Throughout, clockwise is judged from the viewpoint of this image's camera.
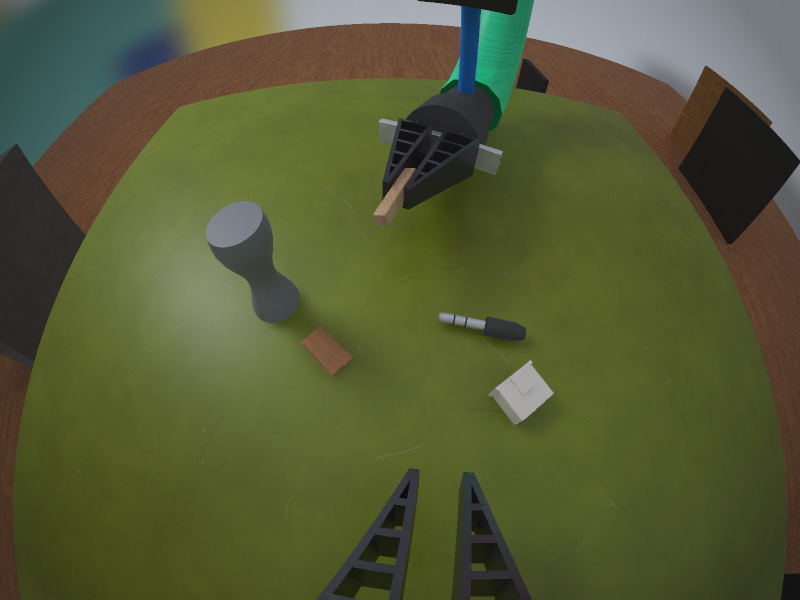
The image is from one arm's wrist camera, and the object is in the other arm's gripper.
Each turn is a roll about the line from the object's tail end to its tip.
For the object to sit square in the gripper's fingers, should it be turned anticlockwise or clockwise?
clockwise
